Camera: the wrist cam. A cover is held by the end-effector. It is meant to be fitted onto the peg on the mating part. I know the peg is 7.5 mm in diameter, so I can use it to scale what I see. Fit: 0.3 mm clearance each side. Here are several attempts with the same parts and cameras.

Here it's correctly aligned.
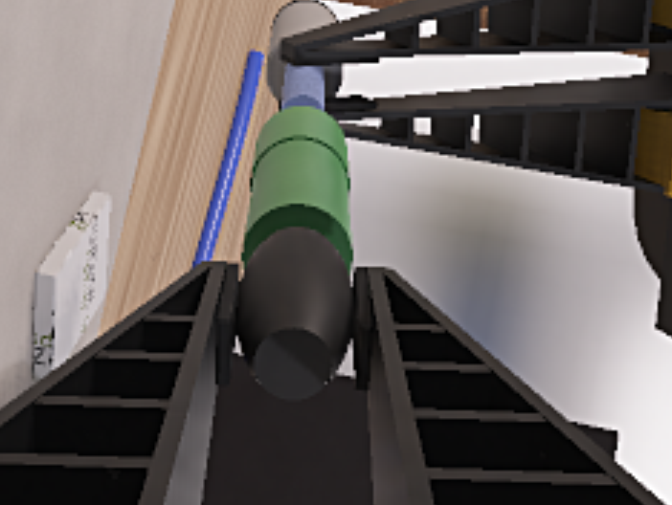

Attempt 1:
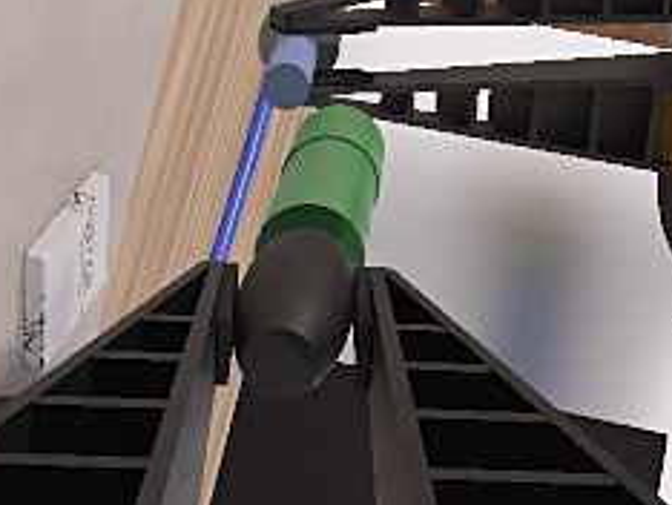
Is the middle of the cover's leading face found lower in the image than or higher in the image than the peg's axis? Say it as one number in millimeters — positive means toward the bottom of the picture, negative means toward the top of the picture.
7.8
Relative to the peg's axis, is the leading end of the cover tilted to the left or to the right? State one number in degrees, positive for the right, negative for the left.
3
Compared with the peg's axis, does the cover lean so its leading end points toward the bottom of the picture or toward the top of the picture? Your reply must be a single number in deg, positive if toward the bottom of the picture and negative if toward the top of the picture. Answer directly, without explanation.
0
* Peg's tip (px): (285, 86)
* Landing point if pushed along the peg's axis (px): (340, 135)

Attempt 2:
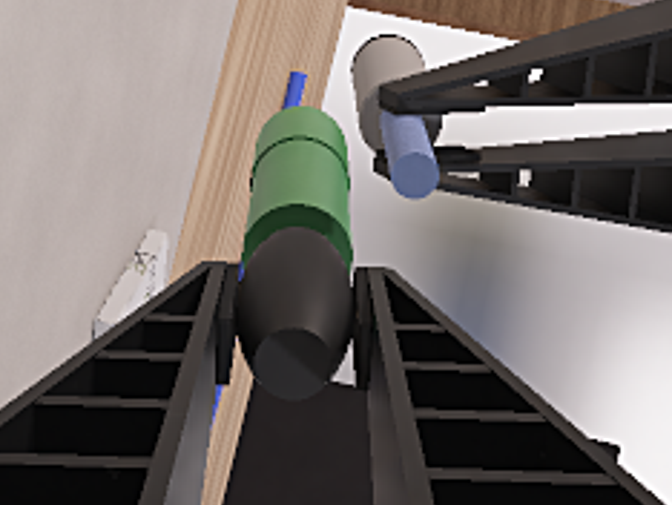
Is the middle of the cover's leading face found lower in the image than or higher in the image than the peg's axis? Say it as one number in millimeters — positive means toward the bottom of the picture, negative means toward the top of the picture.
-4.3
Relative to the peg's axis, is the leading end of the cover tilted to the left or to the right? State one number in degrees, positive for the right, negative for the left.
0
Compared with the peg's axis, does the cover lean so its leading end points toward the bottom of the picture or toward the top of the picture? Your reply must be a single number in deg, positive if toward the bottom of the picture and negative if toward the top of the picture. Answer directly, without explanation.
0
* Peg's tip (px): (415, 176)
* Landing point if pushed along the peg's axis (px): (301, 148)

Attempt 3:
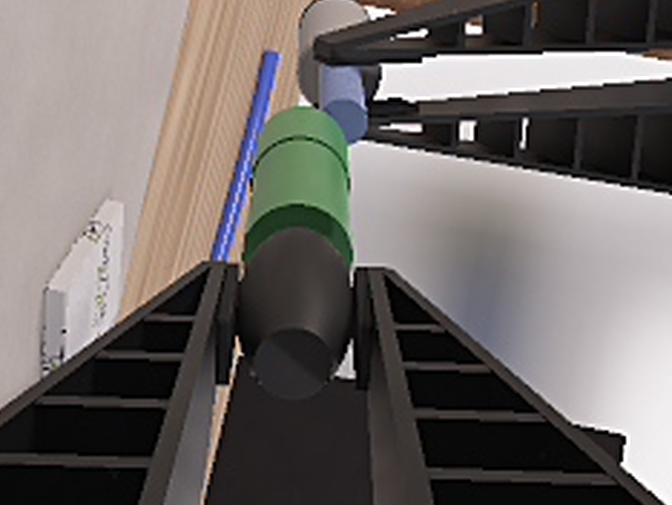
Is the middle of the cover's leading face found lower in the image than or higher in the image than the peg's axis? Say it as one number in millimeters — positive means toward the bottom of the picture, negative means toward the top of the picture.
4.1
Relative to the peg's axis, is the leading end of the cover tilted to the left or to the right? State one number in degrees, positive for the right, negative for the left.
0
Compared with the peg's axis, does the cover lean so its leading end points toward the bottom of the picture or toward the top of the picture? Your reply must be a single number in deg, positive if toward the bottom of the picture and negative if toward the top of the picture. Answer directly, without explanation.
0
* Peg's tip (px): (343, 122)
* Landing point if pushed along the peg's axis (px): (301, 148)

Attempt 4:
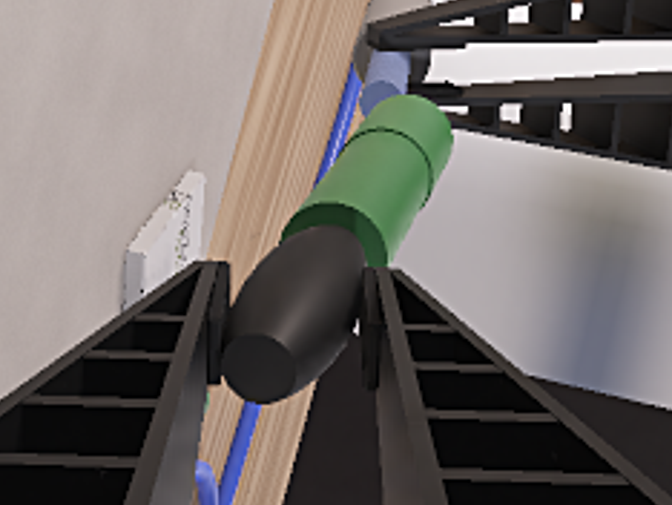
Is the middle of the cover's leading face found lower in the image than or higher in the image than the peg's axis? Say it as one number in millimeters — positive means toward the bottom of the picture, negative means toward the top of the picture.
0.1
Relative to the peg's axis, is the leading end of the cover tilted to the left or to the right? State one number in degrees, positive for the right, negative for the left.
8
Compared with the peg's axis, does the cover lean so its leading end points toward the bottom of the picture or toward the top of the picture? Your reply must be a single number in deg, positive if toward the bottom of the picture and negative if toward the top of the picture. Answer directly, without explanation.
-1
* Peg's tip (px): (381, 102)
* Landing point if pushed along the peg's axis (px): (412, 103)
